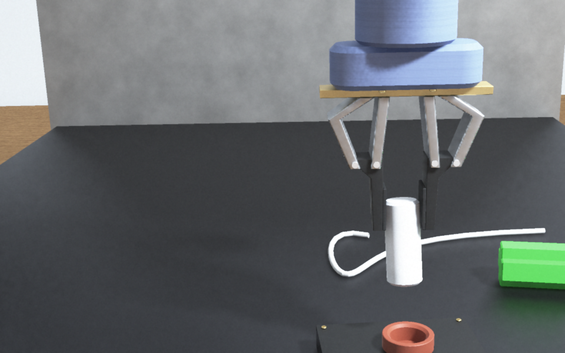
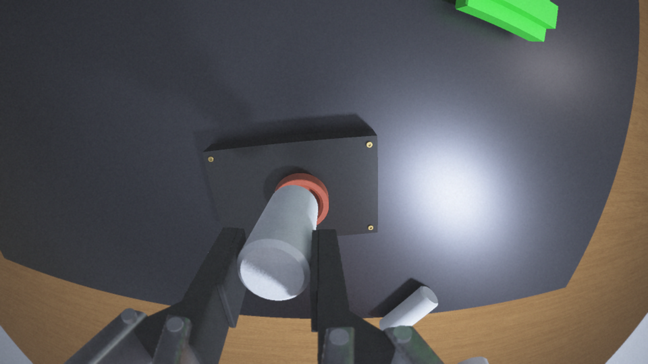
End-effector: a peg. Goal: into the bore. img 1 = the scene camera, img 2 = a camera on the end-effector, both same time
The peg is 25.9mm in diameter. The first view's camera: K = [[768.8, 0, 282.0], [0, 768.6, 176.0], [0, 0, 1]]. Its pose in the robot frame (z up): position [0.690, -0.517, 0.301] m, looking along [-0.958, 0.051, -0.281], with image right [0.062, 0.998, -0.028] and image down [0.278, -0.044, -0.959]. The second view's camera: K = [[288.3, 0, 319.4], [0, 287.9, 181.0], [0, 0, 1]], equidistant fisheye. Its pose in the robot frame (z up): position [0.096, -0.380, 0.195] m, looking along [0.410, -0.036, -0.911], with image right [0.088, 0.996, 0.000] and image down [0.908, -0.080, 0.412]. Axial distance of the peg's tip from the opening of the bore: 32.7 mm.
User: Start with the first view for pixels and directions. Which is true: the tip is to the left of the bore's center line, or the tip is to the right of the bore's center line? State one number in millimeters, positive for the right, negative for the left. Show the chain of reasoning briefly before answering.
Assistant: Tip at [404, 282], bore at [408, 333]
Gap along the axis ≈ 32.7 mm
Pushed straight in, it lands at [403, 322]
Its miss has a component of 4.4 px to the left
Scale that way ≈ 1.36 px/mm
Offset = 4.4 / 1.36 = 3.2 mm
Final answer: -3.2
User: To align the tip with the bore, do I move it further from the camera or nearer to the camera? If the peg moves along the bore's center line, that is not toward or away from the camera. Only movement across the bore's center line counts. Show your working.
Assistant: The first view: tip at [404, 282], bore at [408, 333]
The second view: tip at [293, 207], bore at [300, 205]
Let g be the gap along the axis, d the offset away from the first view's camera, and s the offset to the right in the first view
s ≈ -3.2 mm
In the first view it looks 36.9 mm out along the axis: 0.89 g + 0.47 d = 36.9
In the second view it looks 1.1 mm out along the axis: 0.49 g - 0.87 d = 1.1
Solving: g = 32.5 mm, d = 17.0 mm
Final answer: Nearer
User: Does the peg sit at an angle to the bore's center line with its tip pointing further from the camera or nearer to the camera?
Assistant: Nearer
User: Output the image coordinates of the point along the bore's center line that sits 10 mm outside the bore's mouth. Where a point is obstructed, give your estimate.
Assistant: [408, 320]
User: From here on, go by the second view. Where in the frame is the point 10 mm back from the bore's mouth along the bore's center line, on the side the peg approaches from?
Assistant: [299, 213]
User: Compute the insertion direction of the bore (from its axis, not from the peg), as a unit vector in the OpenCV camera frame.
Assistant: [0.00, -0.41, 0.91]
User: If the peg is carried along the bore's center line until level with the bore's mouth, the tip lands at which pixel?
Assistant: [298, 181]
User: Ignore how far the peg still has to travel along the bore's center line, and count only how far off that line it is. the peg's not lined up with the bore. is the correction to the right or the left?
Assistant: to the right
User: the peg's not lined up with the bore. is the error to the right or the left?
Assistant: to the left
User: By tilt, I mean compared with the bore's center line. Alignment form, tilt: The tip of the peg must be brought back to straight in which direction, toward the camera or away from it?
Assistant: The tip must be brought back 7° toward the camera.
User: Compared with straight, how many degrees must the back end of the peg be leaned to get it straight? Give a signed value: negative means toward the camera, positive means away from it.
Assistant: +7°
